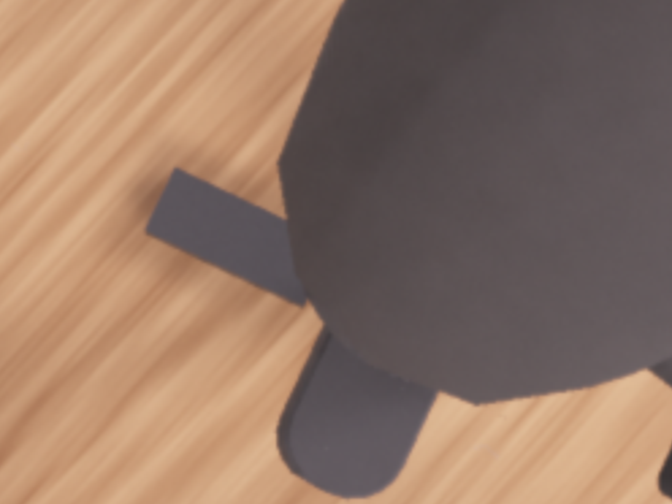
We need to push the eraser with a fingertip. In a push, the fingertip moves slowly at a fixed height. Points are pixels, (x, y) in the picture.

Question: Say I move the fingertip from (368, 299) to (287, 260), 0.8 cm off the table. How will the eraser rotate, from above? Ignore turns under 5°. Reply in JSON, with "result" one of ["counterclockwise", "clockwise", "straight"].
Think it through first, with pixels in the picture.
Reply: In the picture, it goes mostly left.
The center of mass is at (239, 238).
The push's line passes through the center of mass.
Pushing left, through the center of mass, slides it with almost no turn.
Answer: {"result": "straight"}
